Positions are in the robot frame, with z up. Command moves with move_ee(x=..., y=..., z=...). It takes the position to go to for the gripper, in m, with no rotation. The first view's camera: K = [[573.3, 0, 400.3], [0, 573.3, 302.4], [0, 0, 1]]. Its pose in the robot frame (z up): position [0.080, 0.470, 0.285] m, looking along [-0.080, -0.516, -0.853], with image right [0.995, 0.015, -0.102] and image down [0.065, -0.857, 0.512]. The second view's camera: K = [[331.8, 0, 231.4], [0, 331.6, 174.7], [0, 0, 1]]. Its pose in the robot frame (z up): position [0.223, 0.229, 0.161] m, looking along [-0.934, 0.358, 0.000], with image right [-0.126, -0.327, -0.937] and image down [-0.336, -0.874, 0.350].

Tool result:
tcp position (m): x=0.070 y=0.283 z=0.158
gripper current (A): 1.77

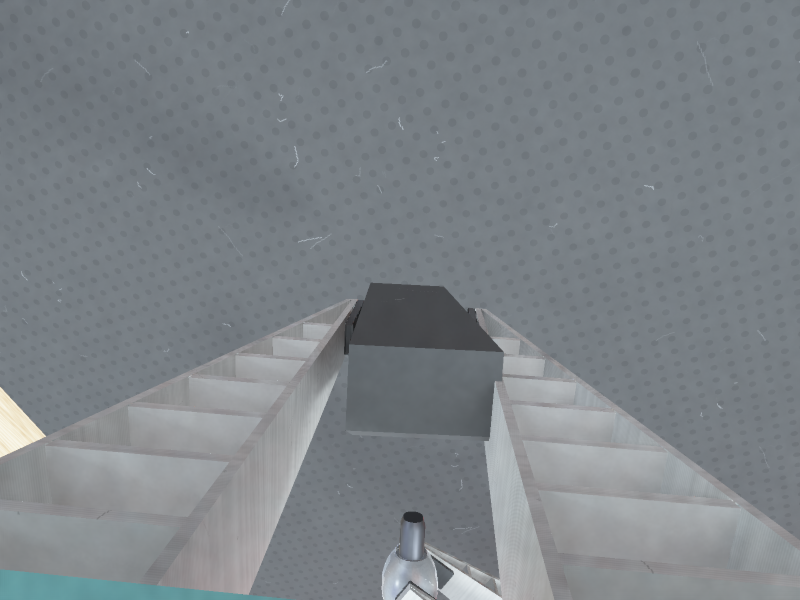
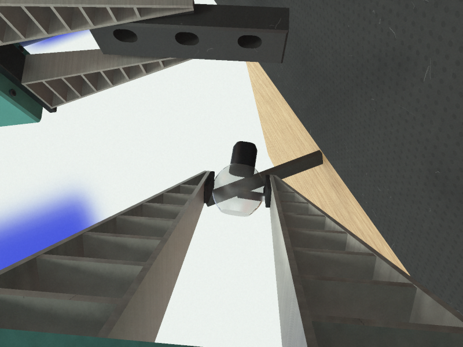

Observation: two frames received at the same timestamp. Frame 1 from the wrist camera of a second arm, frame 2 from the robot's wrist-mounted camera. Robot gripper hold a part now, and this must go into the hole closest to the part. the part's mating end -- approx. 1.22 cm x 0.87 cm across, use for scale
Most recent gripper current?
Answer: 1.77 A
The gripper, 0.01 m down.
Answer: move_ee(x=0.070, y=0.283, z=0.148)
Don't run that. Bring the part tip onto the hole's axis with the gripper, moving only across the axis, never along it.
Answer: move_ee(x=0.069, y=0.284, z=0.160)
